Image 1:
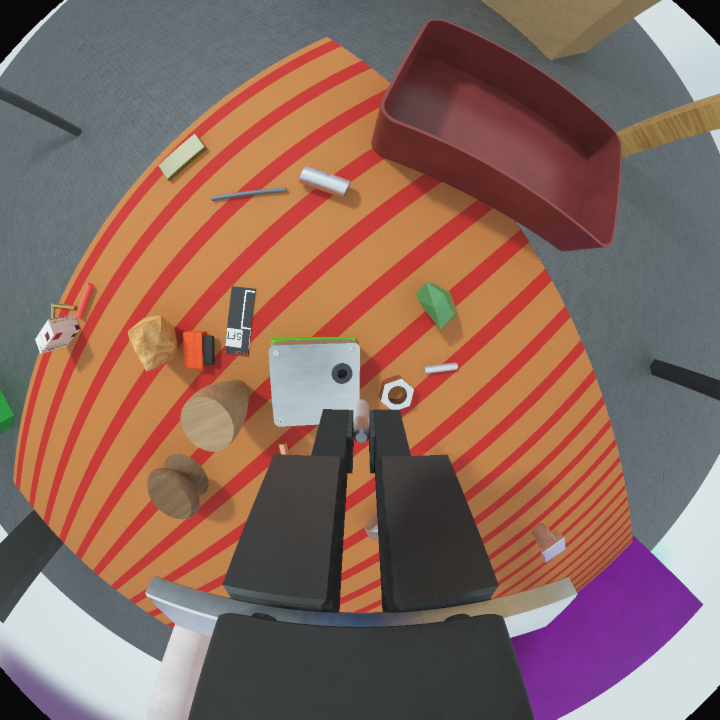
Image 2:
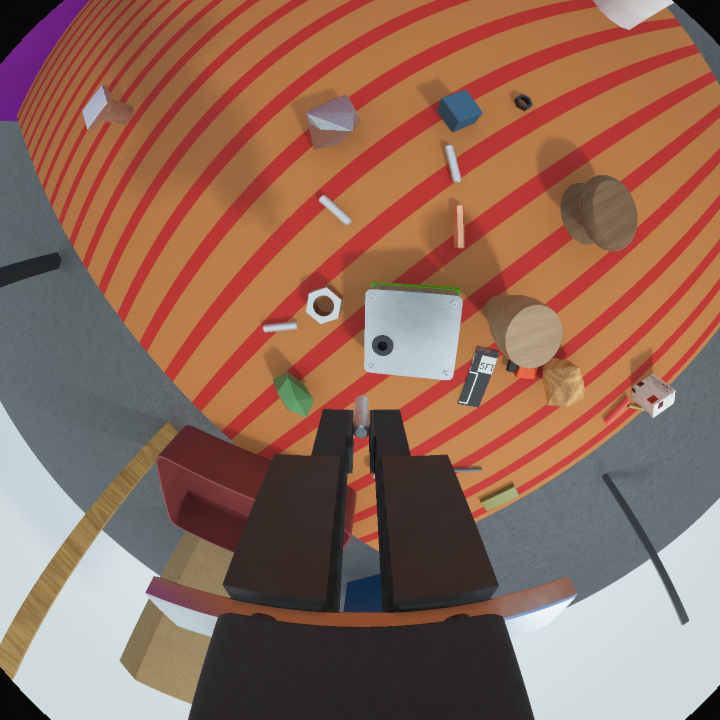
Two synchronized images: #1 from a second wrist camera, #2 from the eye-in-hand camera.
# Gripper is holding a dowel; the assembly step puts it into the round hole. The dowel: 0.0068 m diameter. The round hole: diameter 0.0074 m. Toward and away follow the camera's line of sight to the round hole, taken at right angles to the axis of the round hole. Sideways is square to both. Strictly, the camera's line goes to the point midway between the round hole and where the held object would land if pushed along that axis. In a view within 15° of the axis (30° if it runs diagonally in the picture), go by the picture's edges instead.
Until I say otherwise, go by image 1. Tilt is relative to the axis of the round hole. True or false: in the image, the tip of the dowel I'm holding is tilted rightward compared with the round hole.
True
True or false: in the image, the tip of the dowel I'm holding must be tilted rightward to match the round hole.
False
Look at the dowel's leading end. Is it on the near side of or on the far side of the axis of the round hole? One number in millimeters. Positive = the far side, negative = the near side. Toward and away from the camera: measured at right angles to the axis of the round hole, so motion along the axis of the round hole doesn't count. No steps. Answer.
-3.0
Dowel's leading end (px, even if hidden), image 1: (361, 404)
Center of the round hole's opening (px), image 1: (342, 373)
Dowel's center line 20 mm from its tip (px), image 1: (361, 424)
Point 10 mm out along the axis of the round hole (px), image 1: (344, 377)
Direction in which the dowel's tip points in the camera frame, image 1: [-0.02, -0.32, 0.95]
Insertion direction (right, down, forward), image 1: [-0.23, -0.23, 0.95]
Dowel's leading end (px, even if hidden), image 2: (361, 400)
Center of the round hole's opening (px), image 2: (382, 346)
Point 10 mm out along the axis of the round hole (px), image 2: (380, 351)
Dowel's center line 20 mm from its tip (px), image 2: (361, 420)
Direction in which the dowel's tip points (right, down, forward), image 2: [-0.02, -0.32, 0.95]
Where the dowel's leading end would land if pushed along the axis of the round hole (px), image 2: (383, 350)
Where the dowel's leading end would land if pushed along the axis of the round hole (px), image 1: (341, 369)
